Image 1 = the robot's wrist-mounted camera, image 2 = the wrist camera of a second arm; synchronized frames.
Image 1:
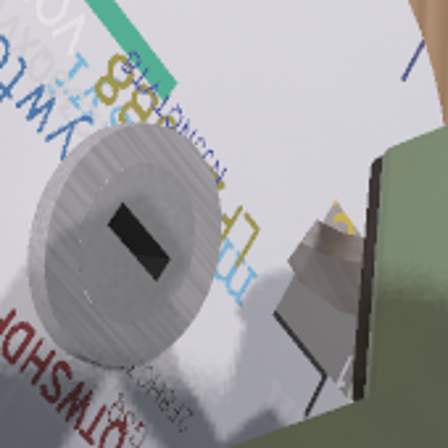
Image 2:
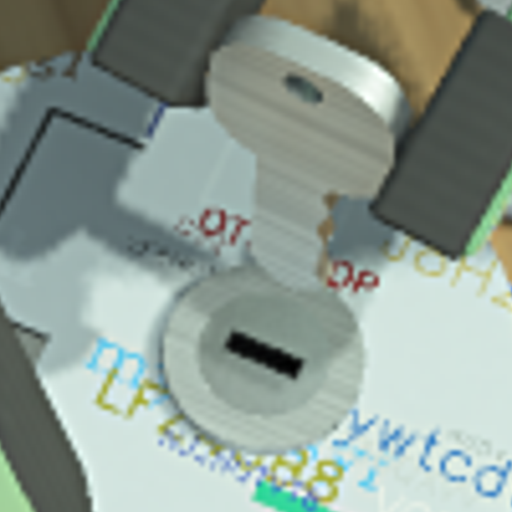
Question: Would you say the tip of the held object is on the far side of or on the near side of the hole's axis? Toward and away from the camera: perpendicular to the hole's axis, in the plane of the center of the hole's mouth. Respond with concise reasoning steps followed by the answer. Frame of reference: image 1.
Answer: Image 1: tip at (301, 259), hole at (139, 242)
Image 2: tip at (290, 275), hole at (263, 354)
Let g be the gap along the axis, d the offset away from image 1's camera, and s the offset downward in image 1
s ≈ 0.1 mm
In image 1 it looks 13.6 mm out along the axis: 0.68 g + 0.73 d = 13.6
In image 2 it looks 1.1 mm across the axis (right is positive): -0.94 d - 0.33 s = 1.1
Solving: g = 21.3 mm, d = -1.2 mm
Answer: Near side
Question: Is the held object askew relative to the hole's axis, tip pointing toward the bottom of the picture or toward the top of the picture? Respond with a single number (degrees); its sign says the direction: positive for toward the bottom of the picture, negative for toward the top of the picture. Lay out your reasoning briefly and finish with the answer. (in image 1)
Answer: Tip at (301, 259)
10 mm back along its center line: (394, 280)
If it were straight, that would be at (394, 269)
The difference has a component of 11.3 px toward the bottom of the picture
At about 13.12 px/mm, that's 11.3 / 13.12 = 0.9 mm
Its rear end leans asin(0.9 / 10) = 5° that way, so its tip points toward the top of the picture
Answer: -5
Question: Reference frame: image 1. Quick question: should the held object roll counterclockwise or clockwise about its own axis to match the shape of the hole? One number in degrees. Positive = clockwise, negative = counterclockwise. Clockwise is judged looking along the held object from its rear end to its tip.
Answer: -5
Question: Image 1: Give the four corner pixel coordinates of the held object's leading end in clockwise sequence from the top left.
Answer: (303, 238), (314, 258), (298, 281), (287, 260)
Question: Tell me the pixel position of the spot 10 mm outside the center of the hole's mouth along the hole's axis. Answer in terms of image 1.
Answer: (215, 249)
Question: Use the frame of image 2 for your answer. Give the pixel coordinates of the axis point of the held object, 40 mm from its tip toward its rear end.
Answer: (313, 64)
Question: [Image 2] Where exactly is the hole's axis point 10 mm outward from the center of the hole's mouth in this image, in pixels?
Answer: (270, 319)
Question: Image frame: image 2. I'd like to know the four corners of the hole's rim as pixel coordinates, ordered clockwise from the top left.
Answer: (232, 328), (305, 360), (295, 380), (222, 349)
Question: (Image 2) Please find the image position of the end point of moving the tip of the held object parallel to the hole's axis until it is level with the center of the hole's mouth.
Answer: (274, 352)
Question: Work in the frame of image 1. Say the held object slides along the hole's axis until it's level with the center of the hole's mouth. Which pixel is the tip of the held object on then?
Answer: (129, 242)
